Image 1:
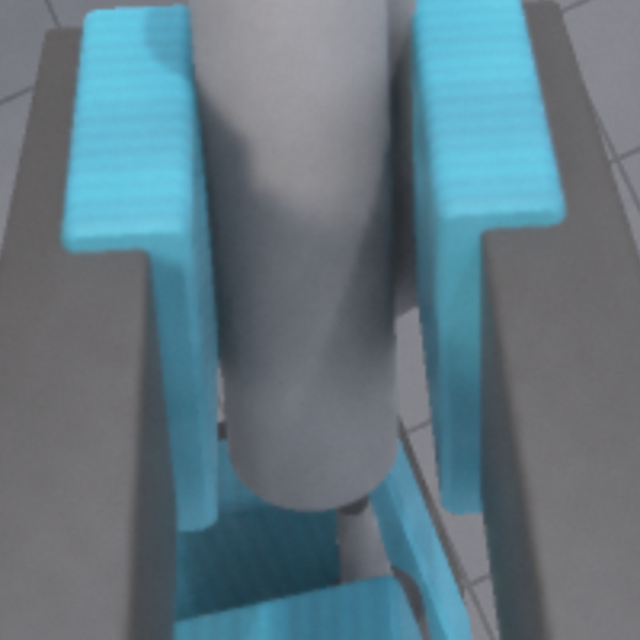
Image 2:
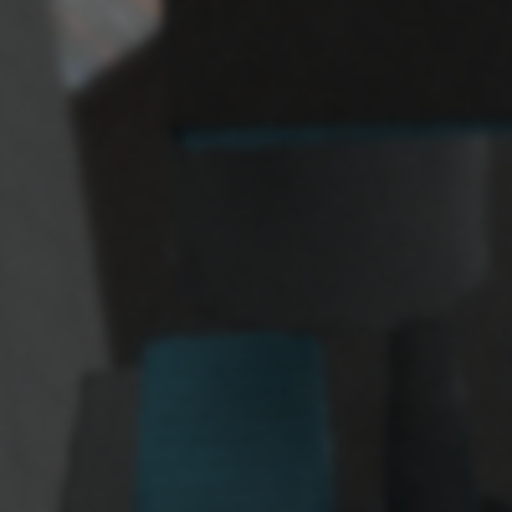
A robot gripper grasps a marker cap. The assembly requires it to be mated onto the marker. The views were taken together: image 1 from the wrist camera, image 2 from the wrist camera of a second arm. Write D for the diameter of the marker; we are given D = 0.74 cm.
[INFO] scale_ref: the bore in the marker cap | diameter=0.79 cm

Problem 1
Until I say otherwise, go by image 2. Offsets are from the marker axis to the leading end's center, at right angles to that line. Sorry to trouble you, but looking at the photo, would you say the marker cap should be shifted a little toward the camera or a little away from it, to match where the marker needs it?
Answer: away
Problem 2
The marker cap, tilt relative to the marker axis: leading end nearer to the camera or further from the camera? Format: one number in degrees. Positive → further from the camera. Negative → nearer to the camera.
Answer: -6
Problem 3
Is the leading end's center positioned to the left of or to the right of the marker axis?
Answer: left
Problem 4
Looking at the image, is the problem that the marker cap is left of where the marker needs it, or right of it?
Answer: It's left of it.
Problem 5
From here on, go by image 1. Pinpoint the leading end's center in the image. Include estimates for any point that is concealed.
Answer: (313, 442)
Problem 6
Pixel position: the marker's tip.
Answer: (352, 501)
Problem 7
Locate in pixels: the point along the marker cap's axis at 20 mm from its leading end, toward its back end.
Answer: (299, 206)
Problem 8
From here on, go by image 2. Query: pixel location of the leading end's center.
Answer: (328, 278)
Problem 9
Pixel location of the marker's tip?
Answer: (417, 299)
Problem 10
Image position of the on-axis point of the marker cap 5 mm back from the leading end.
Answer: (324, 143)
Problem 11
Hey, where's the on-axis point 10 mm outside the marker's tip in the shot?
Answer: (400, 44)
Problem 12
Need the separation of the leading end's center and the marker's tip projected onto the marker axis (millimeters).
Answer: 2.2
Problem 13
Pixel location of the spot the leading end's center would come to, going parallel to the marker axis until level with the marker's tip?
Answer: (333, 333)
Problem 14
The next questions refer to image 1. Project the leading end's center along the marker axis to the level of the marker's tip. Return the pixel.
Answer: (318, 467)
